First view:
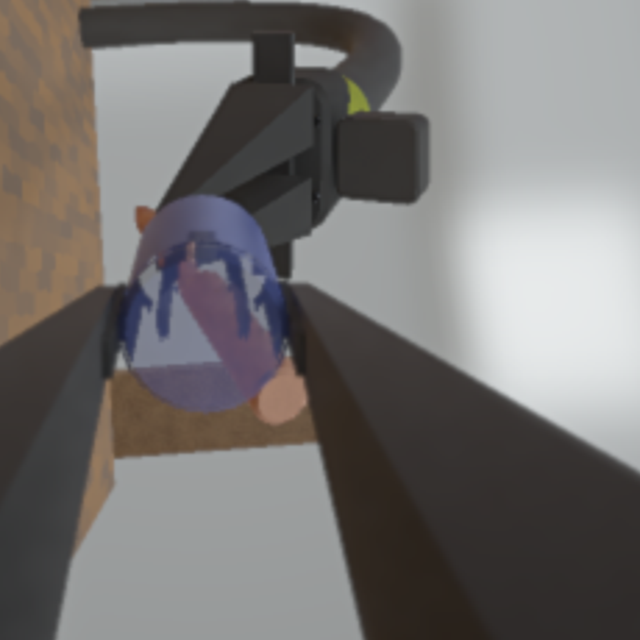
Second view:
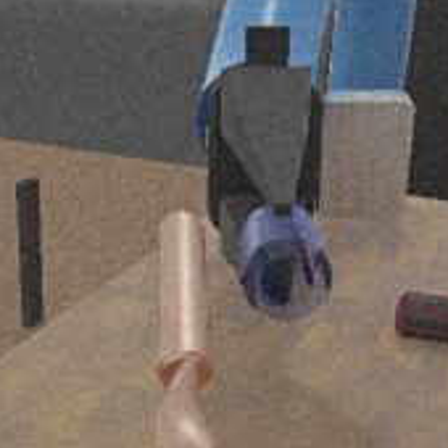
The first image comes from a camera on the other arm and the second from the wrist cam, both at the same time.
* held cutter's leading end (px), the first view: (281, 398)
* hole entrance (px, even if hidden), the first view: (202, 259)
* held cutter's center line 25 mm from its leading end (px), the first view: (241, 342)
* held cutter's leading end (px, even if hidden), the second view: (181, 230)
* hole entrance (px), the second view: (287, 280)
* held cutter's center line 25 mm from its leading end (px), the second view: (182, 286)
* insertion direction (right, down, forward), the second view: [0.05, -0.46, 0.89]
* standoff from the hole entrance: 2.4 mm
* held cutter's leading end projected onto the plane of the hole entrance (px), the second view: (182, 227)
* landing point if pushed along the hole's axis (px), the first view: (283, 404)
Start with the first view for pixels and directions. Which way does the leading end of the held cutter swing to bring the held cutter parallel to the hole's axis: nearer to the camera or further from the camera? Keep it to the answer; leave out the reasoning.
nearer
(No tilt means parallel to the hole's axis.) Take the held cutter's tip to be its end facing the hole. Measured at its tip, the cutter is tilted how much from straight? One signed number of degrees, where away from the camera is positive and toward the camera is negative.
+5.5°
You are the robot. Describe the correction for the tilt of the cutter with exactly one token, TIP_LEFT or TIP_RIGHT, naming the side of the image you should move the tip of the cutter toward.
TIP_LEFT
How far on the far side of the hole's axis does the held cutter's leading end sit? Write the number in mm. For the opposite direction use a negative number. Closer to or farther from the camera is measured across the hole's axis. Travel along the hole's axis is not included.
30.4
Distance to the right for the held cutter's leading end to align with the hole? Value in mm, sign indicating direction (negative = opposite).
-11.2
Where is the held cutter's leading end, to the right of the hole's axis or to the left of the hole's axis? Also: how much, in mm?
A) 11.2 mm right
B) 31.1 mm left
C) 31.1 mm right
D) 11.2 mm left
A
